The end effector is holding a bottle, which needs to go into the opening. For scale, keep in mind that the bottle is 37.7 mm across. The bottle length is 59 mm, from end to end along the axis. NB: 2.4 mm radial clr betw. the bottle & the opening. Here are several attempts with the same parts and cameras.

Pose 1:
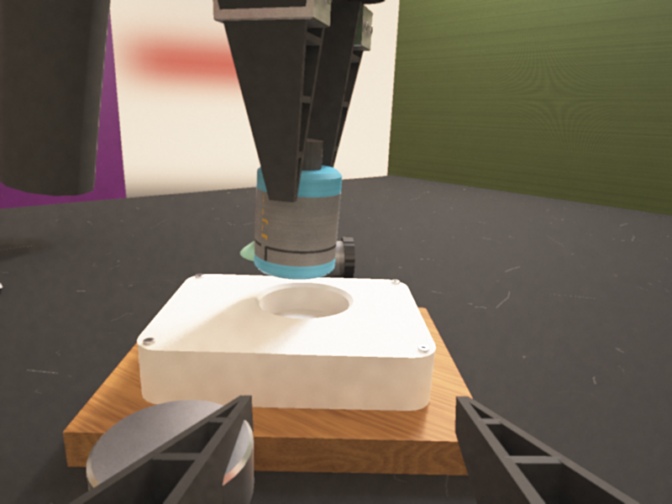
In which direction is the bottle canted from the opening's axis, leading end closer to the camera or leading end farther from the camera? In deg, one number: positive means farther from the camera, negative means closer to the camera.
2

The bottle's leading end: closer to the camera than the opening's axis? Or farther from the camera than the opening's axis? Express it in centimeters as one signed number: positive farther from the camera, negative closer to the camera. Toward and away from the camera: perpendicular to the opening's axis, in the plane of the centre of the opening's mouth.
0.5
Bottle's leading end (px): [294, 267]

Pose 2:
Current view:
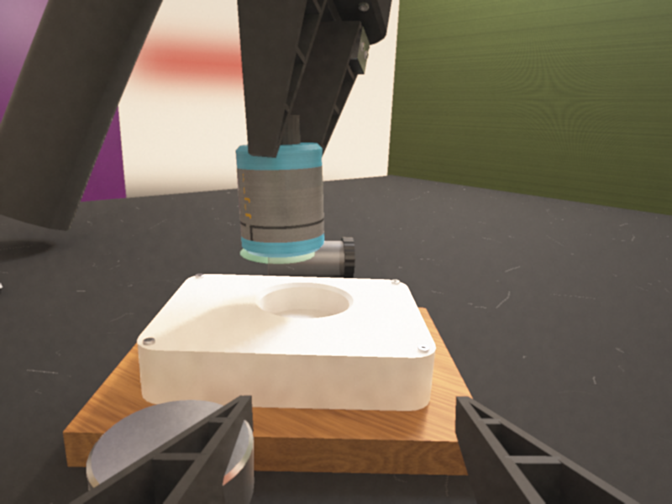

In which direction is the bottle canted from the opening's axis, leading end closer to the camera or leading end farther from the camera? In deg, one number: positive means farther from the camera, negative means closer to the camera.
-1

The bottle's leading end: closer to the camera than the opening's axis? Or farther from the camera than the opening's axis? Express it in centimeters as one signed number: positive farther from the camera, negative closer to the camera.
0.4
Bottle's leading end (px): [283, 247]

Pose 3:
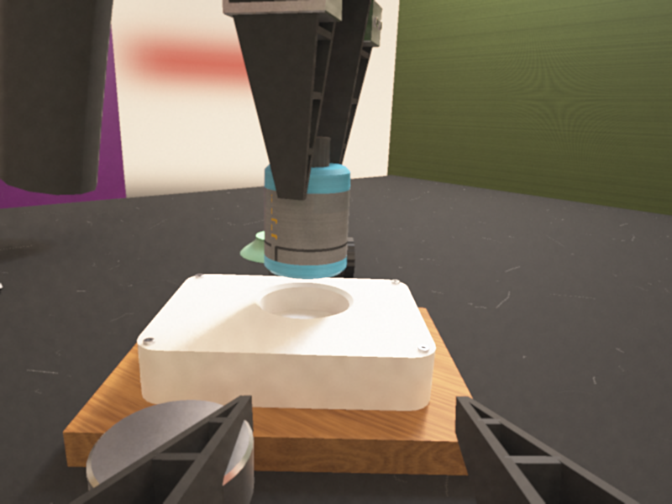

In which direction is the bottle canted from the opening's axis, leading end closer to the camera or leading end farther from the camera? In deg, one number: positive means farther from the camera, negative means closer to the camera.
0

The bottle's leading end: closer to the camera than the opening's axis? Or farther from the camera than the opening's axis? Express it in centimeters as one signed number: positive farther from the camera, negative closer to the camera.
0.0
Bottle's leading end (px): [305, 267]

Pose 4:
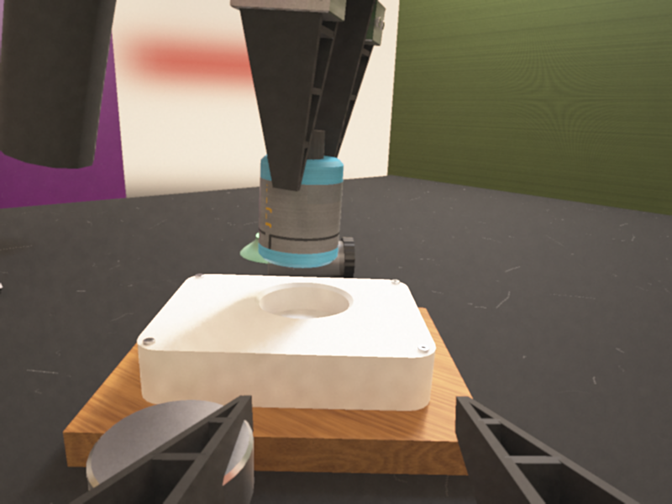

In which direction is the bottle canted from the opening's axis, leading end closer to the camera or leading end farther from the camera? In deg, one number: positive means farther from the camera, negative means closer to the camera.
1

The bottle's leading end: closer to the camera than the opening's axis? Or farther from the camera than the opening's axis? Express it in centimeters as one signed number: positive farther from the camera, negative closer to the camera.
0.9
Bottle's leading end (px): [298, 256]

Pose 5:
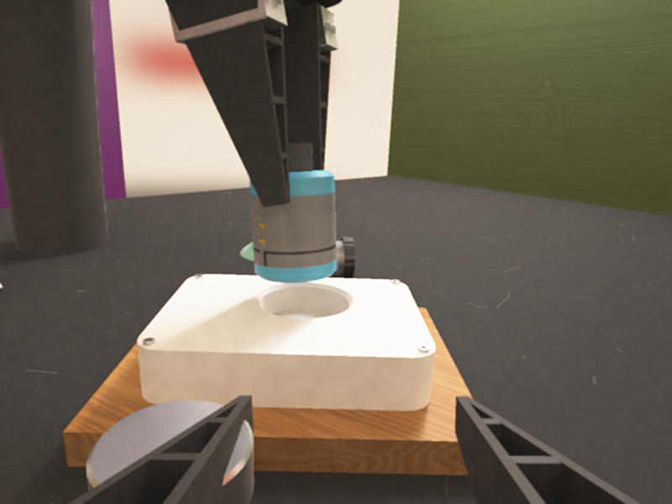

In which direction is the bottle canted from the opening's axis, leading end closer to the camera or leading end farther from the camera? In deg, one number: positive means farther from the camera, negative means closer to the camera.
-5

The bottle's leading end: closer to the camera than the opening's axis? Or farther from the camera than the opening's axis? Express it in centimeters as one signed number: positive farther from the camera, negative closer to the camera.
0.0
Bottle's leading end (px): [296, 273]

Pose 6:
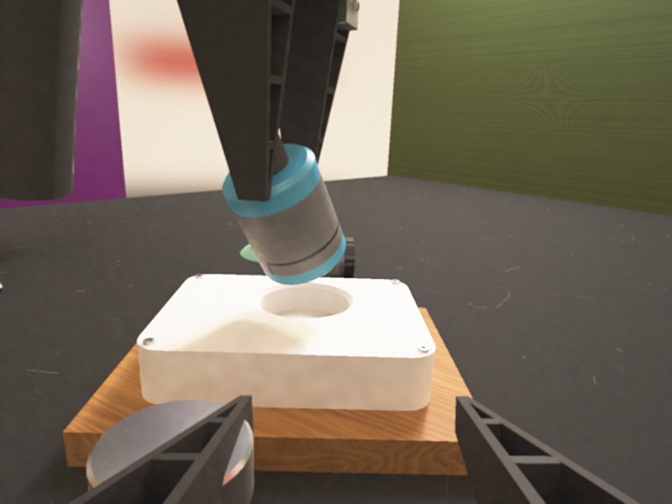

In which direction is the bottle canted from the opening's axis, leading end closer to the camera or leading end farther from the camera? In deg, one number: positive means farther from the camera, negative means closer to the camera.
23

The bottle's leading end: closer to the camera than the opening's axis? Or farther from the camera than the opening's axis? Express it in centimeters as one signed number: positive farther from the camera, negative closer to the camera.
-0.9
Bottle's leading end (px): [305, 257]

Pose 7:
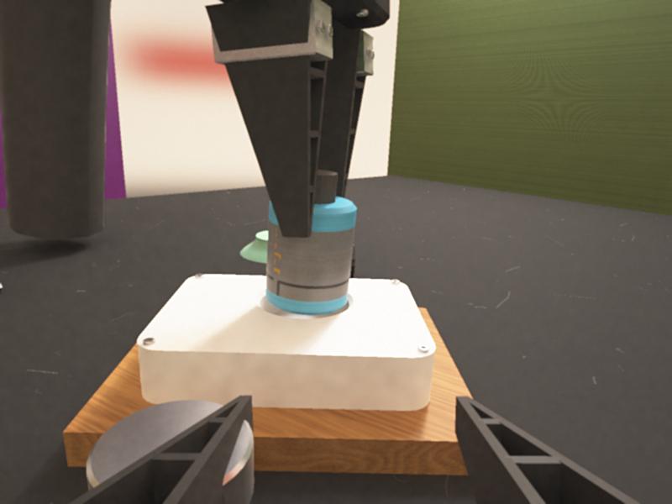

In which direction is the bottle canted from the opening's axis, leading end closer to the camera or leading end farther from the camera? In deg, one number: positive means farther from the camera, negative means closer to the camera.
1

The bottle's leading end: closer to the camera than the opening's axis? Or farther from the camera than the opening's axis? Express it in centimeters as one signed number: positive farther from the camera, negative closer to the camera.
-0.5
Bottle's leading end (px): [306, 300]

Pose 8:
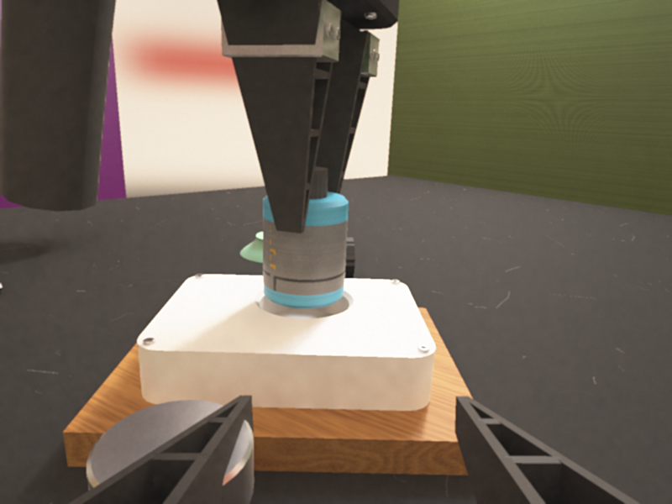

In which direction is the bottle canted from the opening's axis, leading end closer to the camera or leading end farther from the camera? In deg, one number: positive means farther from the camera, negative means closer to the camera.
0

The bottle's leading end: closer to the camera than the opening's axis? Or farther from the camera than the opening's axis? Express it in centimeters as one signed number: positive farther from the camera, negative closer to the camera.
-0.1
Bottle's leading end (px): [303, 294]
